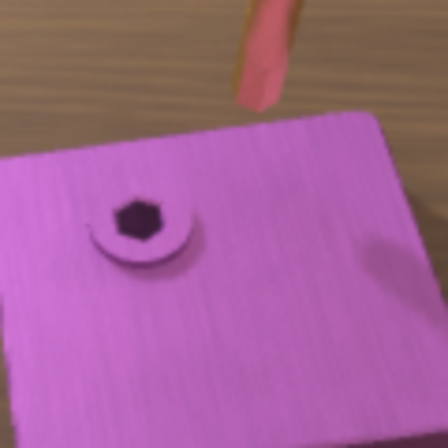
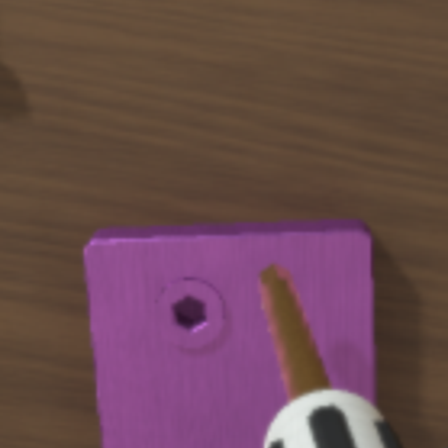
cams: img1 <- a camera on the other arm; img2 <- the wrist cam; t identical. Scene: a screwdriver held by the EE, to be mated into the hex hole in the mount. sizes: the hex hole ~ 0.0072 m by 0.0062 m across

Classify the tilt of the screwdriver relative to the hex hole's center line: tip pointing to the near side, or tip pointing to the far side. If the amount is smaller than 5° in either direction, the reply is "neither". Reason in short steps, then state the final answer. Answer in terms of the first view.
Tip at [254, 94]
10 mm back along its center line: [265, 47]
If it were straight, that would be at [256, 44]
The difference has a component of 2.5 px to the near side
At about 5.55 px/mm, that's 2.5 / 5.55 = 0.5 mm
Its tail end leans asin(0.5 / 10) = 3° that way, so its tip points to the far side
Answer: neither
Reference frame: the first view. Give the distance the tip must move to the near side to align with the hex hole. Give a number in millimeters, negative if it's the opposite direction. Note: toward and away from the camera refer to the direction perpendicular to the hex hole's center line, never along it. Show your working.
The first view: tip at [254, 94], hex hole at [140, 218]
The second view: tip at [274, 279], hex hole at [189, 314]
Let g be the gap along the axis, d the offset away from the first view's camera, and s the offset to the right in the first view
s ≈ 15.3 mm
In the first view it looks 16.4 mm out along the axis: 0.6 g + 0.8 d - 0.04 s = 16.4
In the second view it looks -10.7 mm out along the axis: 0.28 g - 0.95 d - 0.11 s = -10.7
Solving: g = 11.3 mm, d = 12.8 mm
Answer: 12.8
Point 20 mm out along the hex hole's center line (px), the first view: [137, 122]
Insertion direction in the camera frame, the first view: [0.06, 0.75, 0.66]
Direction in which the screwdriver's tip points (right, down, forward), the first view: [-0.06, 0.71, 0.70]
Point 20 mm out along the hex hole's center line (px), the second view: [181, 343]
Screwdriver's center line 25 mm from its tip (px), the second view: [288, 324]
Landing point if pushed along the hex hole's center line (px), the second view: [275, 265]
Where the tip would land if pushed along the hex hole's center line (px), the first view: [251, 148]
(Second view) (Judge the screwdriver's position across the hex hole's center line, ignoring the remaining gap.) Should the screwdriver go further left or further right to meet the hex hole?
left
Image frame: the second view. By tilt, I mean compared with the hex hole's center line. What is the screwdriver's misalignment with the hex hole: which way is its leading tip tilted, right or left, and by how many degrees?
Left, 6 degrees
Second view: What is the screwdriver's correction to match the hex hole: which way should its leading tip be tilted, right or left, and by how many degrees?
Right, 6 degrees
